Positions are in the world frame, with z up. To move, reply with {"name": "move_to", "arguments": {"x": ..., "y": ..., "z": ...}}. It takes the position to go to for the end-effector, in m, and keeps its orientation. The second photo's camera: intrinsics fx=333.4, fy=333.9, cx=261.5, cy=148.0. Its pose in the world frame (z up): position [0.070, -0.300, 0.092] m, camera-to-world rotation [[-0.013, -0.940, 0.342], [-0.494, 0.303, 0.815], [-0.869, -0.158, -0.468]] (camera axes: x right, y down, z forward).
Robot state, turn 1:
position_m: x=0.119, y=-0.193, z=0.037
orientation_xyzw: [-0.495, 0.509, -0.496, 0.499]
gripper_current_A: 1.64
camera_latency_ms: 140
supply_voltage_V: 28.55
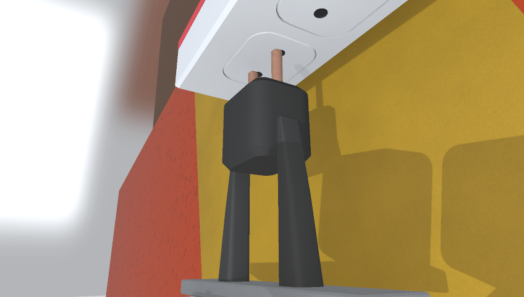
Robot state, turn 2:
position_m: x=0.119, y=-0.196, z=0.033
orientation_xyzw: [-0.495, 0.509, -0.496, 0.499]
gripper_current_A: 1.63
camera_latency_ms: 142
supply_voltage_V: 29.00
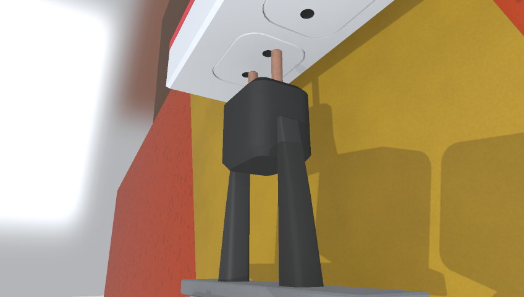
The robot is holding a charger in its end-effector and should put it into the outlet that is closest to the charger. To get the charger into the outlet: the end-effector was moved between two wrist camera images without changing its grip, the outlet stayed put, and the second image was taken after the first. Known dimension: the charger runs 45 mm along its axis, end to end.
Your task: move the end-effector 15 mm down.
{"name": "move_to", "arguments": {"x": 0.119, "y": -0.196, "z": 0.018}}
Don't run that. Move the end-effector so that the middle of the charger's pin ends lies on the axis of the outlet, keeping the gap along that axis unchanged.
{"name": "move_to", "arguments": {"x": 0.119, "y": -0.189, "z": 0.033}}
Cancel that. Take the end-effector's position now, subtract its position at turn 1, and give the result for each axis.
x=0.000, y=-0.003, z=-0.004
